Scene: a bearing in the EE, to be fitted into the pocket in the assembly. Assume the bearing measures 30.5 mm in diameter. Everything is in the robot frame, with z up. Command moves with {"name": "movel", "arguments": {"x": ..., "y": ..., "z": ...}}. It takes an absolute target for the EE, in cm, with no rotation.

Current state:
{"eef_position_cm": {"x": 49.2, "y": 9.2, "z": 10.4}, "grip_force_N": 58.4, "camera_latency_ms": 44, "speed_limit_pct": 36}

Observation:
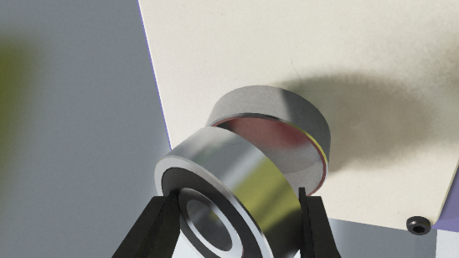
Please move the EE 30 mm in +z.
{"name": "movel", "arguments": {"x": 49.2, "y": 9.2, "z": 13.4}}
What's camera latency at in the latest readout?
44 ms
